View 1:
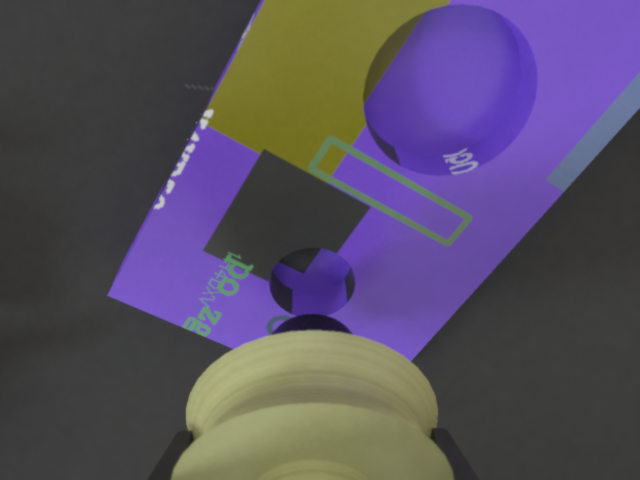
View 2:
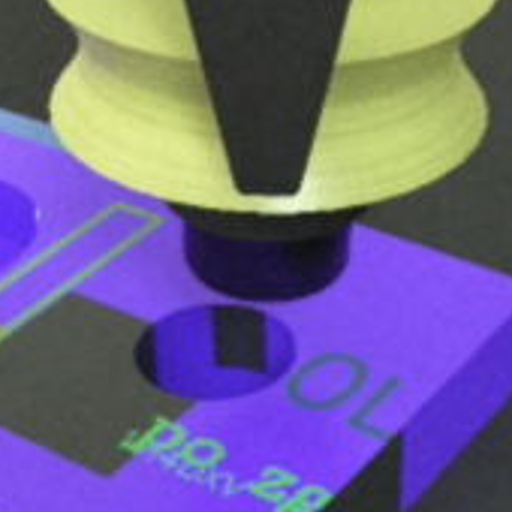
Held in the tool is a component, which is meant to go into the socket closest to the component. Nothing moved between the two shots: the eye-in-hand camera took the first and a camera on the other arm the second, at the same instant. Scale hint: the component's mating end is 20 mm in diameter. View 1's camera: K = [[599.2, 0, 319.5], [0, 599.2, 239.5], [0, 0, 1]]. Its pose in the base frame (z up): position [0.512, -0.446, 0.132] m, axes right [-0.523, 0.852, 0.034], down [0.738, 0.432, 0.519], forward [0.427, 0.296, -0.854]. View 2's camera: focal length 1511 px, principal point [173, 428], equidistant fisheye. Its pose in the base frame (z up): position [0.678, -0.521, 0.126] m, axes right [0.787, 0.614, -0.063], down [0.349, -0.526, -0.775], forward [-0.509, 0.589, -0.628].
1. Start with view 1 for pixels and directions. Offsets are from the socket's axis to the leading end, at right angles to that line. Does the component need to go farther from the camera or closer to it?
Closer to the camera, by 7 mm.
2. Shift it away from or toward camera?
Toward
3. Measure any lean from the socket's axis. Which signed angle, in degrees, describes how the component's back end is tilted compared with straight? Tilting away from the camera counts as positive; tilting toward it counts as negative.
+2°
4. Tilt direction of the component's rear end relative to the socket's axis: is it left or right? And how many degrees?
left, 1°
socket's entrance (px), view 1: [312, 284]
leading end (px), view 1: [311, 345]
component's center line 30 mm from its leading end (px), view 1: [312, 461]
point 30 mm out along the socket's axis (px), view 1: [315, 373]
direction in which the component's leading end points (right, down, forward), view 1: [-0.02, -0.55, 0.83]
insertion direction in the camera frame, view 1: [-0.03, -0.52, 0.85]
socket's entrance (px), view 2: [215, 349]
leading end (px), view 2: [266, 257]
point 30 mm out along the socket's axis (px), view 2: [203, 138]
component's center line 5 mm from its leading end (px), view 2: [267, 221]
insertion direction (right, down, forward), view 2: [0.06, 0.78, 0.63]
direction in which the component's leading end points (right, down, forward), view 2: [0.02, 0.76, 0.65]
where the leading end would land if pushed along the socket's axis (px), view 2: [269, 352]
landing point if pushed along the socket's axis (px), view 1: [310, 307]
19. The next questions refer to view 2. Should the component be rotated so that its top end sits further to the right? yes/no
no
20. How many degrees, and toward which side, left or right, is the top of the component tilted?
2 degrees, right
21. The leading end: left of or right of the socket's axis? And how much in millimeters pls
right, 7 mm
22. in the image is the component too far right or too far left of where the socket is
too far right
